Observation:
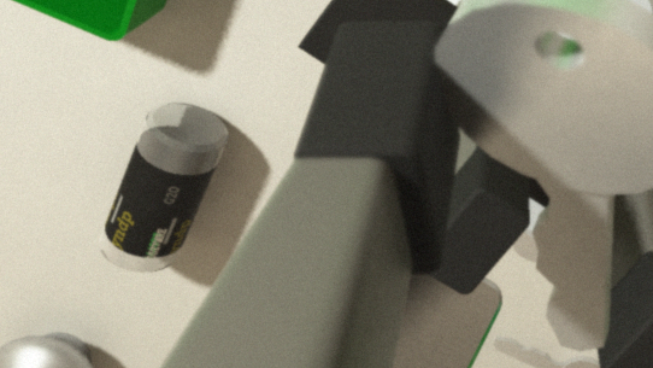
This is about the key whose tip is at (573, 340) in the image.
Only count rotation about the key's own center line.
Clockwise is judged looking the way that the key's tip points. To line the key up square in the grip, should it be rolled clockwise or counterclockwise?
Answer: Counterclockwise
